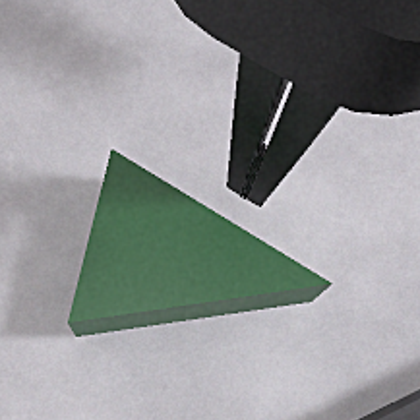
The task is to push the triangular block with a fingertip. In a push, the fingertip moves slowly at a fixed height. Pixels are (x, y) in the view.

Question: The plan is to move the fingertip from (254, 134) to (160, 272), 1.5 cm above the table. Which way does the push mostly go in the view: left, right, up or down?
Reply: down

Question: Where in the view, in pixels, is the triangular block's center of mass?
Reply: (168, 261)

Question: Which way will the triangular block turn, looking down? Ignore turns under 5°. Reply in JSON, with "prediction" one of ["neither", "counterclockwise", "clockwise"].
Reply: {"prediction": "neither"}
